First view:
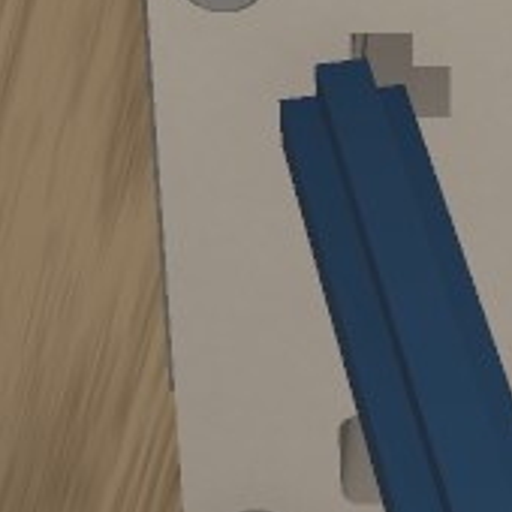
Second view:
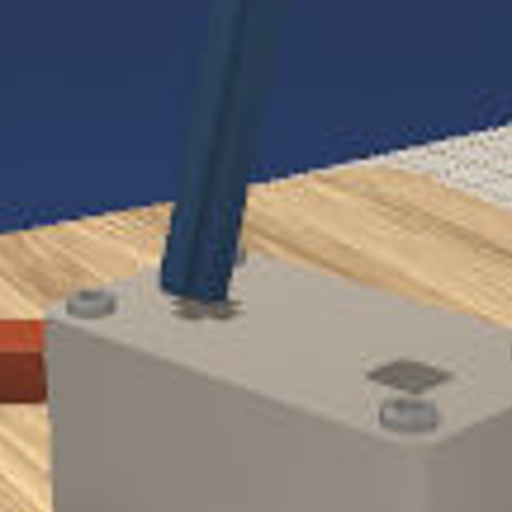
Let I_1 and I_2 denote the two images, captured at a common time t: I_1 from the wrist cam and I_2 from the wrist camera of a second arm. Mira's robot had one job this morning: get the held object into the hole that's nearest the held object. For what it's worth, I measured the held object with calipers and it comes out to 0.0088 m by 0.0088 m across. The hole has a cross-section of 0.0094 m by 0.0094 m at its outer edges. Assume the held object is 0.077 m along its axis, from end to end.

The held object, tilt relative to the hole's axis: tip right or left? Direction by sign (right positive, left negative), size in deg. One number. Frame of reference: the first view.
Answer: -14

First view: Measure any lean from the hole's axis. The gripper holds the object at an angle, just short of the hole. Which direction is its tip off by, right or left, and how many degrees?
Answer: Left, 14 degrees

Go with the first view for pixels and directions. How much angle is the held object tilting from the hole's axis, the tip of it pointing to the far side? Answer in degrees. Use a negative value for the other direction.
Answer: -2

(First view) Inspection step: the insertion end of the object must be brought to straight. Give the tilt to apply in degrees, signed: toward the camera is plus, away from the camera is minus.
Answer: -2°

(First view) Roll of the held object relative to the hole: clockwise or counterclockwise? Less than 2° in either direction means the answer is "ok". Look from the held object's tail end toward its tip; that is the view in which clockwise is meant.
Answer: ok

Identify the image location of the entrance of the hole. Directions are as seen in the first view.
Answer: (383, 91)

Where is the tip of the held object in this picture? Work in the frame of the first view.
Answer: (341, 110)

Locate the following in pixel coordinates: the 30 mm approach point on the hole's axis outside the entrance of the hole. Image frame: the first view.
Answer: (357, 342)

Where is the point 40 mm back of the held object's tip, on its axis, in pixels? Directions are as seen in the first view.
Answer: (461, 489)

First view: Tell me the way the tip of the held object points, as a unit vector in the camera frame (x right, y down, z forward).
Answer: [-0.24, -0.50, 0.84]

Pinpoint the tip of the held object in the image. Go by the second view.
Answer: (191, 294)

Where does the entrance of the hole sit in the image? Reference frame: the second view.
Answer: (206, 308)

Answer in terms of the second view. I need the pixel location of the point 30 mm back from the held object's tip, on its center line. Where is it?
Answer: (236, 71)

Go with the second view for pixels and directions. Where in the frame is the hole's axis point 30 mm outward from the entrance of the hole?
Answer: (202, 89)

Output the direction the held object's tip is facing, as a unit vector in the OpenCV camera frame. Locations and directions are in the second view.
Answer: [-0.17, 0.98, 0.13]

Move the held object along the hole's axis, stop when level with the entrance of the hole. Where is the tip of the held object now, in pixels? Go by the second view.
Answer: (191, 313)

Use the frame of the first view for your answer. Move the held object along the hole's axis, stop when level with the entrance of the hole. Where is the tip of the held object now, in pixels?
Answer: (344, 90)
